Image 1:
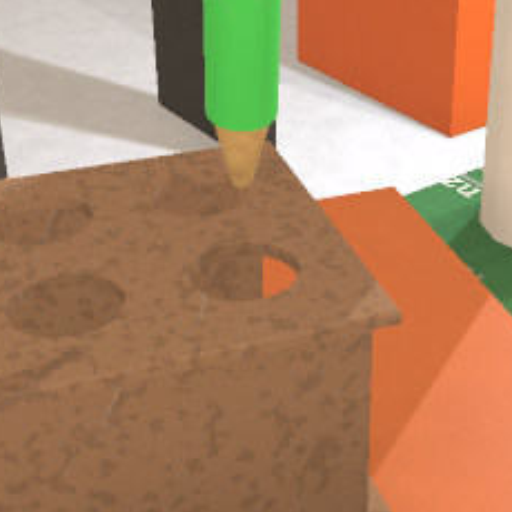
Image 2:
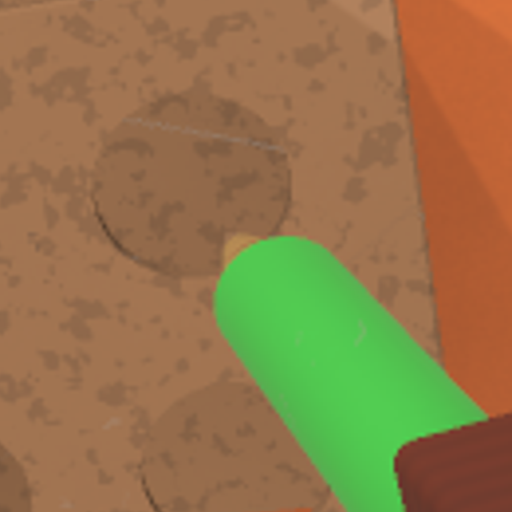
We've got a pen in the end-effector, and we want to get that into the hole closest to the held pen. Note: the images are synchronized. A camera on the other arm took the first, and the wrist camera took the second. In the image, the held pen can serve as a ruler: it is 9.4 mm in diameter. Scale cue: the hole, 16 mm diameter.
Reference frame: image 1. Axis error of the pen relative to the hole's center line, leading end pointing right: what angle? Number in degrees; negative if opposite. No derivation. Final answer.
-1.8
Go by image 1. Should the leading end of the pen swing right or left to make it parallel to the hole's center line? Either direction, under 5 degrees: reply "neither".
neither
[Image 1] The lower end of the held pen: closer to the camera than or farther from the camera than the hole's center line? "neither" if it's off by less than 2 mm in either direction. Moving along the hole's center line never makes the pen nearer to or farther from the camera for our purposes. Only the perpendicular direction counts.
Closer
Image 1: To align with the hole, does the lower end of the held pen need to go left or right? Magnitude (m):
0.000 m
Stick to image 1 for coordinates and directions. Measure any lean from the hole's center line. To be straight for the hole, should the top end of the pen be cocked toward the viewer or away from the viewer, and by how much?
Away from the viewer, 10.6°
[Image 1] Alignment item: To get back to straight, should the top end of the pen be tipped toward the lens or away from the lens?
The top end should be tipped 10.6° away from the lens.
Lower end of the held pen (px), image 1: [241, 203]
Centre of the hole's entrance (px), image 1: [244, 270]
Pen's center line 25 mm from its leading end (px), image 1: [242, 47]
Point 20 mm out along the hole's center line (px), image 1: [239, 146]
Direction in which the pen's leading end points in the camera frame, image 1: [-0.08, 0.78, 0.62]
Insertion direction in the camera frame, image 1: [-0.02, 0.88, 0.47]
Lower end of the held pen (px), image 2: [230, 237]
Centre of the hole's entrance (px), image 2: [191, 187]
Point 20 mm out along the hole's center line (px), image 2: [197, 262]
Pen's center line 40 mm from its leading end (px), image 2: [388, 430]
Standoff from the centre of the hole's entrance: 0.013 m
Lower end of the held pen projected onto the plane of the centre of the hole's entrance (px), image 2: [223, 191]
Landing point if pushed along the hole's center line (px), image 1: [244, 280]
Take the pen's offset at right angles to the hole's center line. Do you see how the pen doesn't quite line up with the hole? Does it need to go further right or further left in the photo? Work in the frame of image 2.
It needs to go further left.
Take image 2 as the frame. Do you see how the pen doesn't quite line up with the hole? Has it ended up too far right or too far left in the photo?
It's ended up too far right.
